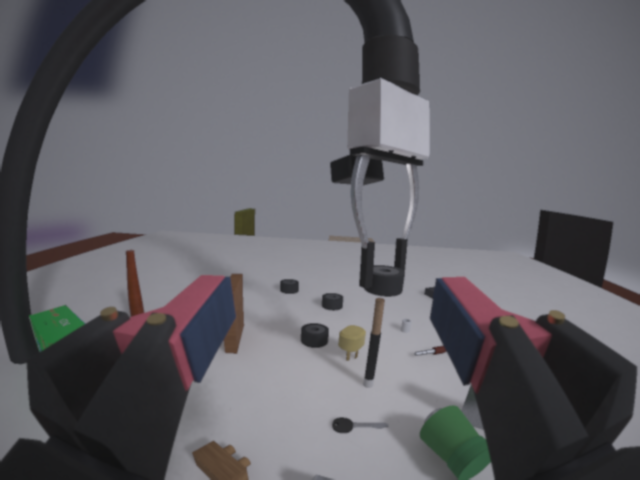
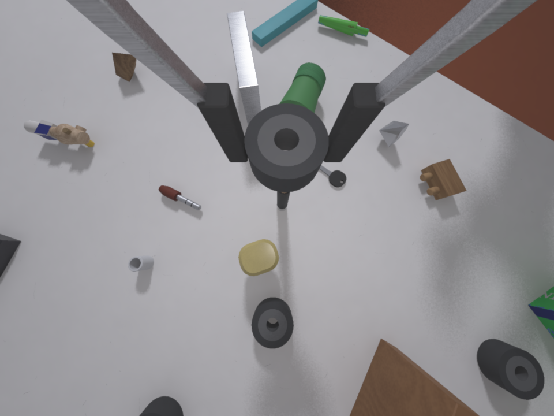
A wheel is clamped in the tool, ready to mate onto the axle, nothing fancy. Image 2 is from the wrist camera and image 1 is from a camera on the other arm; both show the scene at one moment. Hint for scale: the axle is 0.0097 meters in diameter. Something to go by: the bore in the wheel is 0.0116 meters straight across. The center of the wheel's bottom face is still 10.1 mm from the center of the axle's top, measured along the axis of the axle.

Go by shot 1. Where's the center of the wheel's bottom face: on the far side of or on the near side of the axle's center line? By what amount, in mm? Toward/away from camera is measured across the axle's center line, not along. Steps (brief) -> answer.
Shot 1: lower end at (382, 289), axle at (380, 299)
Shot 2: lower end at (284, 159), axle at (286, 168)
Let g be the gap along the axis, d the offset away from shot 1's camera, and s the offset to the right in shot 1
s ≈ 1.5 mm
In shot 1 it looks 9.7 mm out along the axis: 0.94 g + 0.35 d = 9.7
In shot 2 it looks 4.7 mm out along the axis: 0.41 g - 0.66 d + 0.63 s = 4.7
Solving: g = 10.1 mm, d = 0.6 mm
Answer: 0.6 mm to the far side
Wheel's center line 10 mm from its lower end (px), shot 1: (384, 280)
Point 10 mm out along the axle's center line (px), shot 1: (381, 289)
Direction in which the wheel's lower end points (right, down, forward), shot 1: [-0.06, 0.98, 0.18]
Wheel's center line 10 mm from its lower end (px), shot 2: (285, 150)
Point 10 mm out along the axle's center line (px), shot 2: (287, 161)
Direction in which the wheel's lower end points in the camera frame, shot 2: [0.00, 0.23, 0.97]
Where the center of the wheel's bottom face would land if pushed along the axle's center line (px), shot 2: (284, 167)
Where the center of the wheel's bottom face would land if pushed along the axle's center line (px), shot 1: (381, 299)
